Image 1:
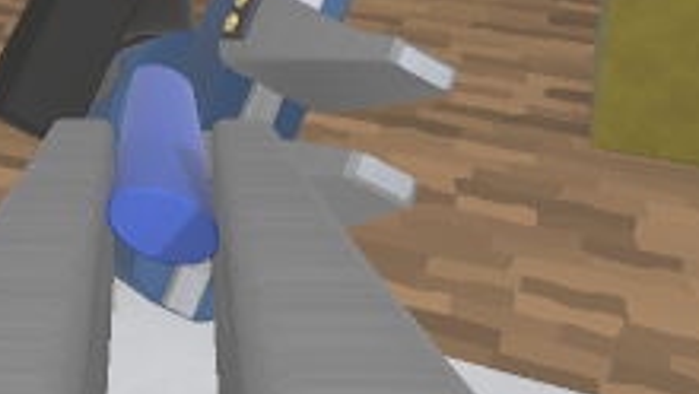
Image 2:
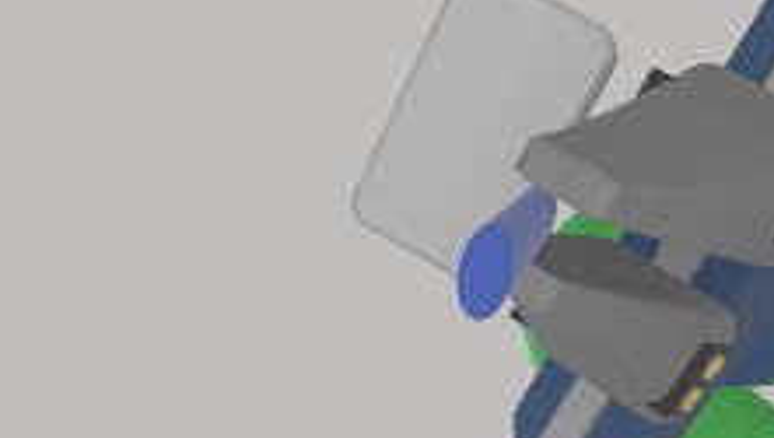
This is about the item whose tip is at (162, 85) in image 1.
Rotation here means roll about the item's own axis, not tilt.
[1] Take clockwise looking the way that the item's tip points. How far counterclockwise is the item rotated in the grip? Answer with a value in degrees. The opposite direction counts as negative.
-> -20
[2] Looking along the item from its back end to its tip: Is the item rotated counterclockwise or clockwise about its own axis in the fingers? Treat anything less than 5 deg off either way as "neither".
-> Clockwise
